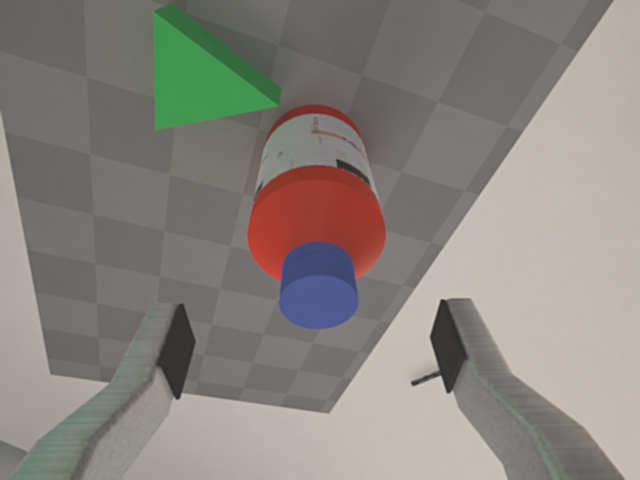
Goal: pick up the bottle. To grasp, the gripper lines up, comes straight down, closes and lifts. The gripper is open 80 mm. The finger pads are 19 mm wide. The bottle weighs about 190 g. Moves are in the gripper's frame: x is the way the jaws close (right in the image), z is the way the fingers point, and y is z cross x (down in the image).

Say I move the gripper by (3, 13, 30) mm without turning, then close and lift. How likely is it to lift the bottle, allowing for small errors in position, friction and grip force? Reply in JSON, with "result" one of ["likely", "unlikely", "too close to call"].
{"result": "likely"}
